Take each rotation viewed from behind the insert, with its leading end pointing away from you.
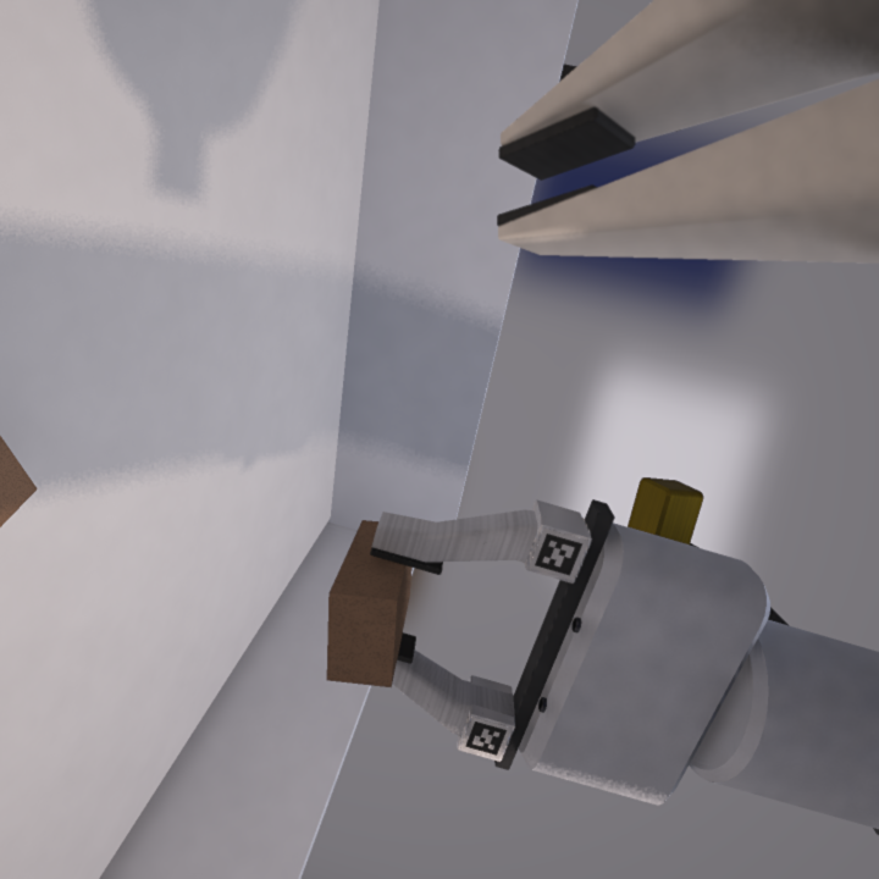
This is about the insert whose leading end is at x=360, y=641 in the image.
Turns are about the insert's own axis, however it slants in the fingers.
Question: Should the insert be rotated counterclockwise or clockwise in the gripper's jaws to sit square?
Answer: counterclockwise
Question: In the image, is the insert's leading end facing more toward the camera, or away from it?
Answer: toward
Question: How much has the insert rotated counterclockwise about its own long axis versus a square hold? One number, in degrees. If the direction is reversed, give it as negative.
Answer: -11
